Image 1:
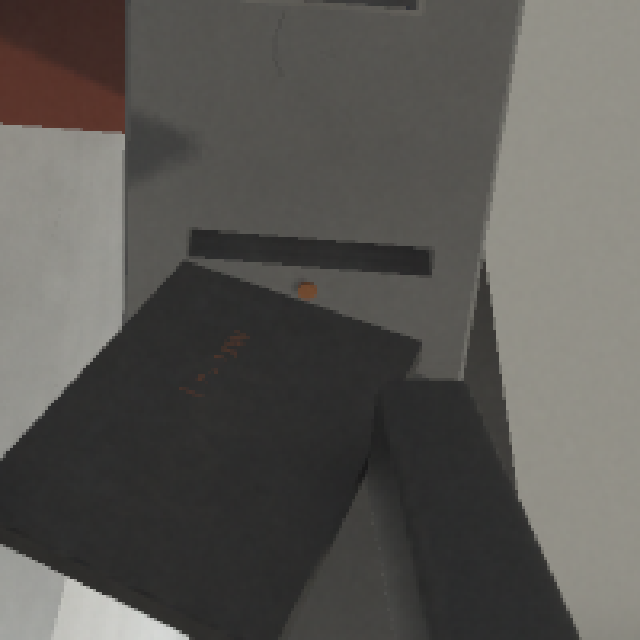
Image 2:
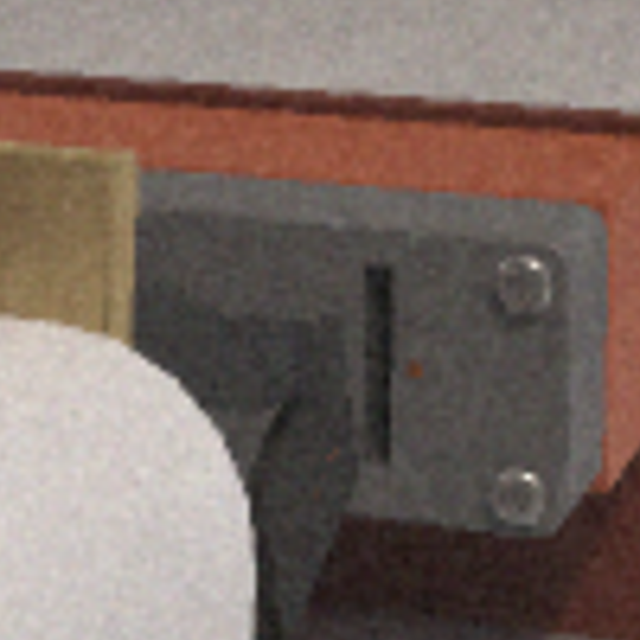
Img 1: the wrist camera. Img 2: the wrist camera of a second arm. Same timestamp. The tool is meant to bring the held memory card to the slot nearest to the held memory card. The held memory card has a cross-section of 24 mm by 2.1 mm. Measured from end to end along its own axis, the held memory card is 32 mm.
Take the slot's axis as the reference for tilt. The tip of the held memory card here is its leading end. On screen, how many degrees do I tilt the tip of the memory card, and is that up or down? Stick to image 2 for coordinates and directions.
22°, down
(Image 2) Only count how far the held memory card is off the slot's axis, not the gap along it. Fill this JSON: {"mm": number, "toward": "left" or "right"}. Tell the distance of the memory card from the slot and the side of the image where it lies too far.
{"mm": 1, "toward": "left"}
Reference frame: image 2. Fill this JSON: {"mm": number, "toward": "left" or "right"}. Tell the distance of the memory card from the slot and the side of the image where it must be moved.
{"mm": 1, "toward": "right"}
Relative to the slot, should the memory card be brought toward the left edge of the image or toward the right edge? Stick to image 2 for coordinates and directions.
It should be brought toward the right edge.
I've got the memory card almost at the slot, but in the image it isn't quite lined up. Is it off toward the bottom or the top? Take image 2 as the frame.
bottom
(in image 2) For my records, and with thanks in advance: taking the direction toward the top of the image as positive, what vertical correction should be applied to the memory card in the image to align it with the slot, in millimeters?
+1 mm
